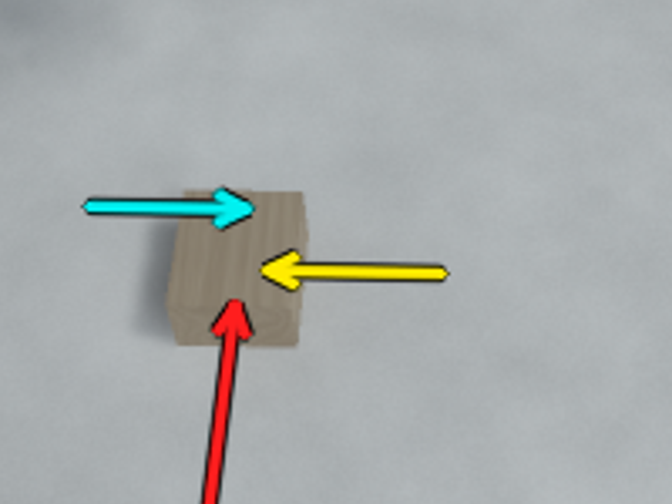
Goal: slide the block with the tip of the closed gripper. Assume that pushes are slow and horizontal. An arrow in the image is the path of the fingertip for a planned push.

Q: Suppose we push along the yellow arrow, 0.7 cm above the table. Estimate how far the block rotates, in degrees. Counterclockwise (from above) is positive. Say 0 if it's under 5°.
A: 0
